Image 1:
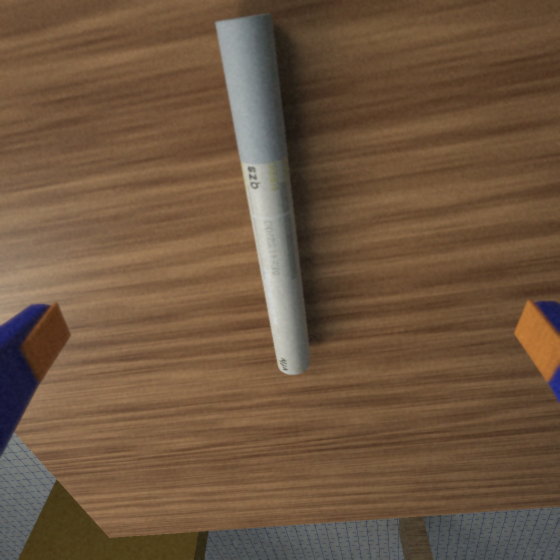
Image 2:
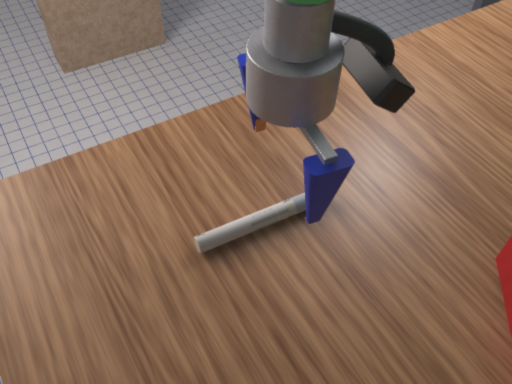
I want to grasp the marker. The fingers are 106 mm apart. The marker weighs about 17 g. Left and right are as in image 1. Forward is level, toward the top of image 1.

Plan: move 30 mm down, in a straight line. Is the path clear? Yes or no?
Yes

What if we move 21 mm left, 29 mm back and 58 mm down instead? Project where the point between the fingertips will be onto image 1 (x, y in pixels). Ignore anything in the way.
[234, 278]

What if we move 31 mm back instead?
[286, 404]

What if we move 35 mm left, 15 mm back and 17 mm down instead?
[167, 318]

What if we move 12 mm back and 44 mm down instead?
[288, 260]
